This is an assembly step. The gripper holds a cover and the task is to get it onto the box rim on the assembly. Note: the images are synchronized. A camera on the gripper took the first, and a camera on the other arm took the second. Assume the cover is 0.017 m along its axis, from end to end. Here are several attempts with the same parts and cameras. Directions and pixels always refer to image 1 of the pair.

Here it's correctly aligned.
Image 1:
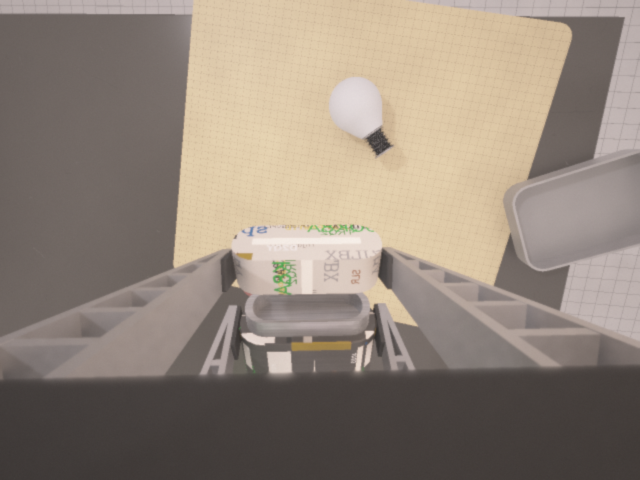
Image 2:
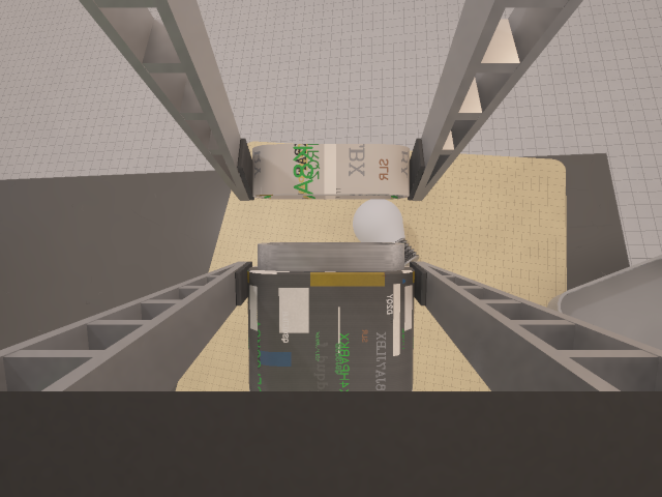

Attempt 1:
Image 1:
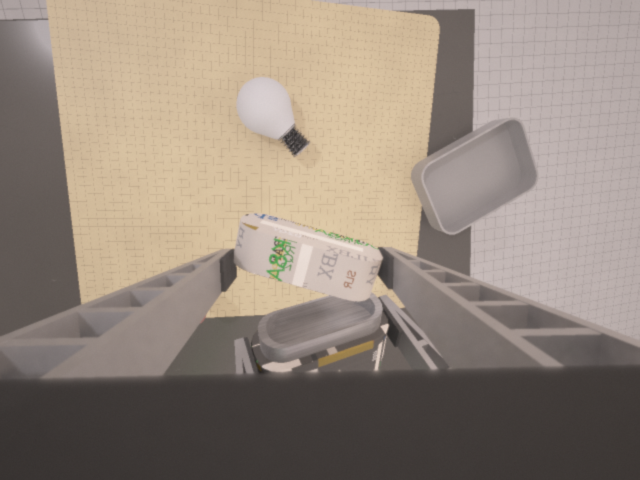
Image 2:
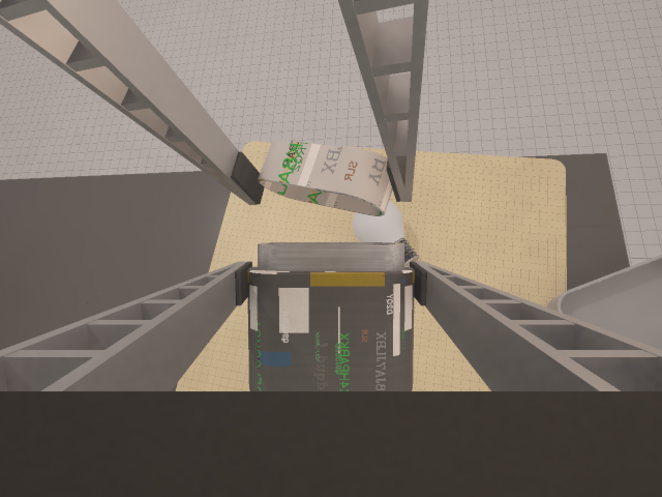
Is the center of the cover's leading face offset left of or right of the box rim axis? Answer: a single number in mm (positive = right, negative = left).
-8.3

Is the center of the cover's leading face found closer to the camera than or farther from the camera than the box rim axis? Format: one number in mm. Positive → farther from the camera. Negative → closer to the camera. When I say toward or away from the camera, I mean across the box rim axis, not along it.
+6.1

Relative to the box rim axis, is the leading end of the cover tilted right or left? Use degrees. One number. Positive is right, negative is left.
-14
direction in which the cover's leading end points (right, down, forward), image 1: [-0.25, 0.91, 0.33]

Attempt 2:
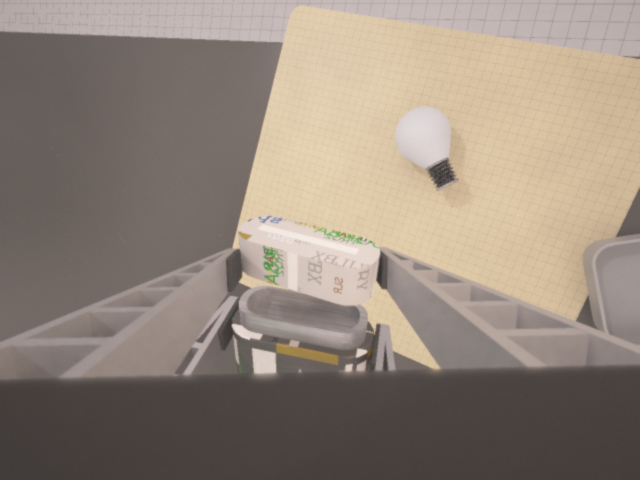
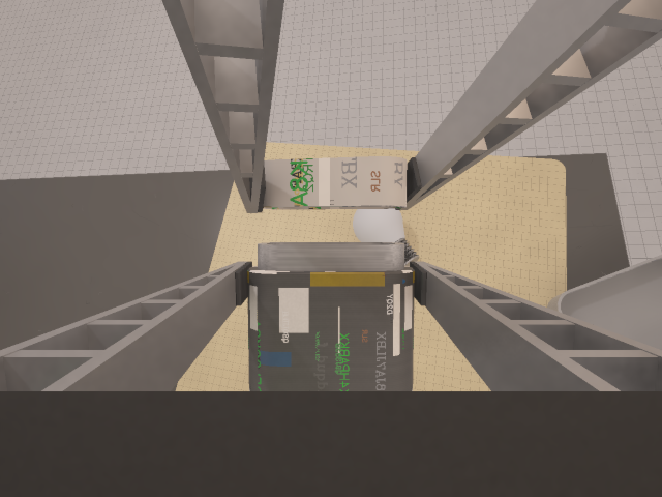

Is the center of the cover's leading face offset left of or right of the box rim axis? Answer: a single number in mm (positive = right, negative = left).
+1.1

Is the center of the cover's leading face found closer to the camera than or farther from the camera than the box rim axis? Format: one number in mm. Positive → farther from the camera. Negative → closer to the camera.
+4.8

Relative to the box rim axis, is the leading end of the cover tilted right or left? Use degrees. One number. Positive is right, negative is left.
0
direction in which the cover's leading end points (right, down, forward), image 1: [-0.04, 0.86, 0.51]

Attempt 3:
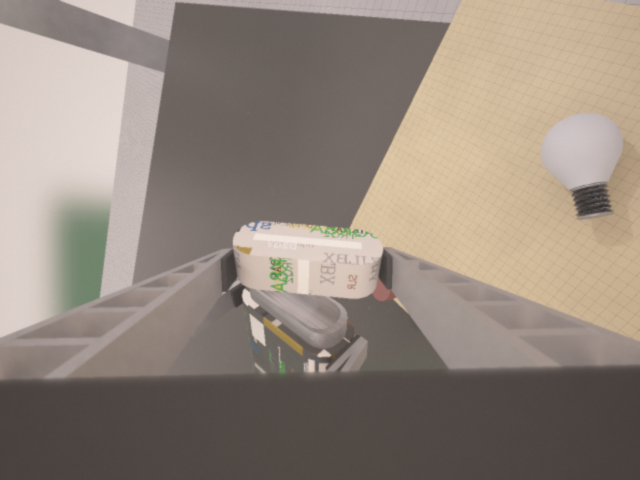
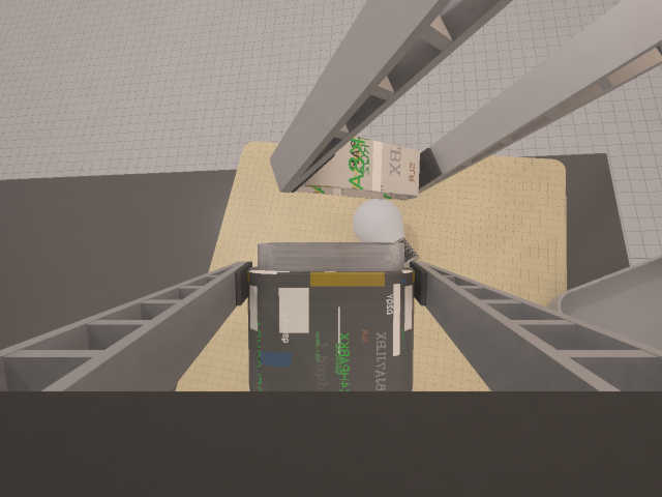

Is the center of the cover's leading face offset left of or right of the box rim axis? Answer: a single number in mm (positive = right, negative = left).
+5.3

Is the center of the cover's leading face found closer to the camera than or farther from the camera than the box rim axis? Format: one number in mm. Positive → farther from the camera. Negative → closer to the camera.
-7.2

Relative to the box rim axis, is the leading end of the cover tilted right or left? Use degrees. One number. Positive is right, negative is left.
-1
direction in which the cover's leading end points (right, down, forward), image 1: [-0.04, 0.81, 0.59]

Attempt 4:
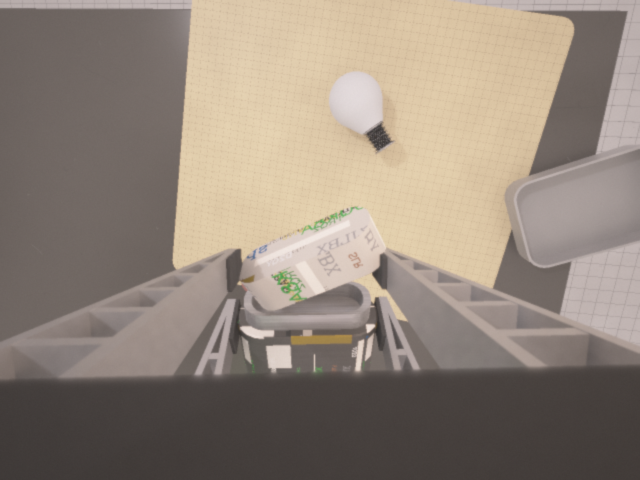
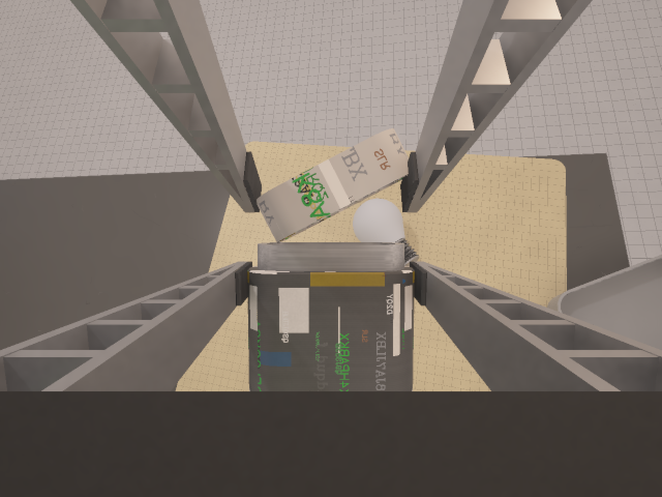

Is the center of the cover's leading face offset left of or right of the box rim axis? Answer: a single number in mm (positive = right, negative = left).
+5.4

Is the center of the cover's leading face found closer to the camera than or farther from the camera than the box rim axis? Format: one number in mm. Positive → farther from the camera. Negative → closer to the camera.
+0.3

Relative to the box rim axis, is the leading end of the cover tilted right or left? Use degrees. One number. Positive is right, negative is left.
+27
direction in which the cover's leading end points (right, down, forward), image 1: [0.45, 0.72, 0.53]

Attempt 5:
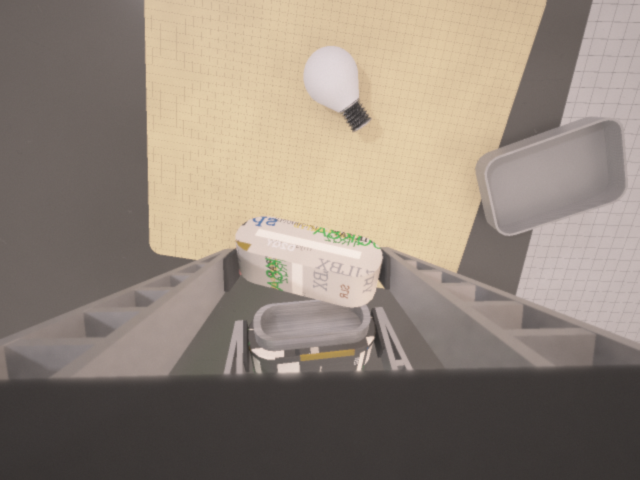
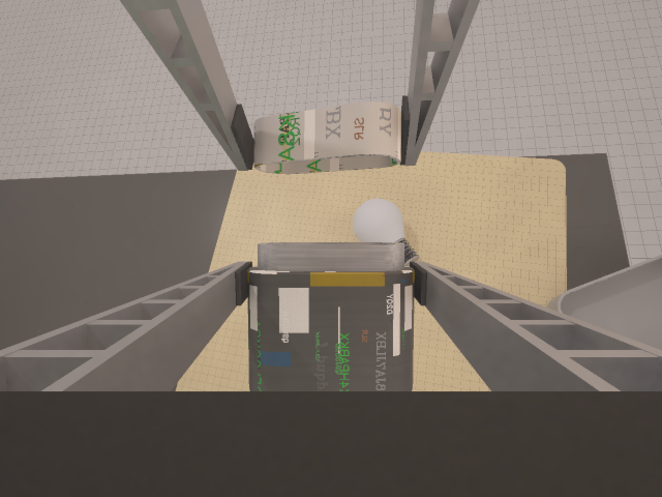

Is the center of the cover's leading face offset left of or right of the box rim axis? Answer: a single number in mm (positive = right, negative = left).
-2.8

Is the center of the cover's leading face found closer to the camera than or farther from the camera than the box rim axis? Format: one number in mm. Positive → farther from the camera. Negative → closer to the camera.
+1.2

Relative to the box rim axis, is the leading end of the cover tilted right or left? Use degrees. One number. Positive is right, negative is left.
0
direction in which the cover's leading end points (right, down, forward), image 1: [-0.04, 0.75, 0.66]
